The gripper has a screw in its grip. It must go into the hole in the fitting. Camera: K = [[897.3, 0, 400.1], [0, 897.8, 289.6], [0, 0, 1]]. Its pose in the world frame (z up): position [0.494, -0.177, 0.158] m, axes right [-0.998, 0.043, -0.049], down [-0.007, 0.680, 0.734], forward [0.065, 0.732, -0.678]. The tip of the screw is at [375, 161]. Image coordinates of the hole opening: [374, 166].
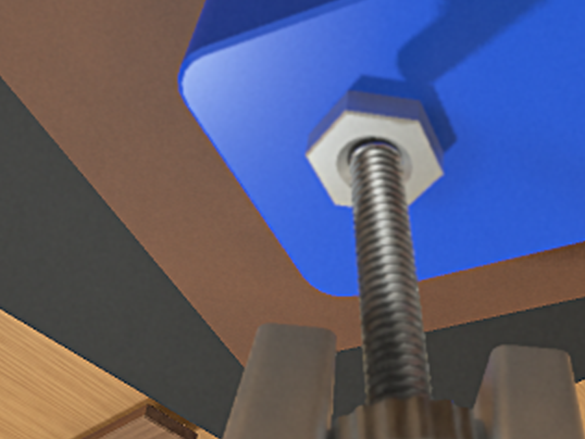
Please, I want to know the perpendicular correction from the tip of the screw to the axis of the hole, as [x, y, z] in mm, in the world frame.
[1.2, 7.6, 0.0]
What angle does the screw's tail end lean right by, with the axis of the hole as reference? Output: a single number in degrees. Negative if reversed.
8
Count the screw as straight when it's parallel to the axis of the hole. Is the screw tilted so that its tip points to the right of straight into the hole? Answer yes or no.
no
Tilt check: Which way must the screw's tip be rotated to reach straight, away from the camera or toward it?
The tip must be rotated 2° away from the camera.
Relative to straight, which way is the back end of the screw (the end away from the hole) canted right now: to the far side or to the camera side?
Far side
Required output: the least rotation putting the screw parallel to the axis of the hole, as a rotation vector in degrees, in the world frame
[4, 8, 0]
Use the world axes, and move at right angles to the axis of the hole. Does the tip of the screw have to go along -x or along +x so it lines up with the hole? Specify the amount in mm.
1 mm +x
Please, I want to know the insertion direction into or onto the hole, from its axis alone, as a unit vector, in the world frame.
[0.00, 0.00, -1.00]
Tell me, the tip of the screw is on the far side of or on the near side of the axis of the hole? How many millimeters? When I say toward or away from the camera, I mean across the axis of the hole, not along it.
8 mm to the near side
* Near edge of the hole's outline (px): [376, 143]
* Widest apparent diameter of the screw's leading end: 52 px
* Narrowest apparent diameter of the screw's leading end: 39 px
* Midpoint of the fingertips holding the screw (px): [407, 384]
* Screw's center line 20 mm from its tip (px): [385, 263]
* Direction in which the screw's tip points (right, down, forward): [-0.09, -0.77, 0.63]
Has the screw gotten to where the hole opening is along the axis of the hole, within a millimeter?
No
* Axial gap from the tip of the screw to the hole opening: 8 mm
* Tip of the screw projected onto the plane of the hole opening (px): [379, 127]
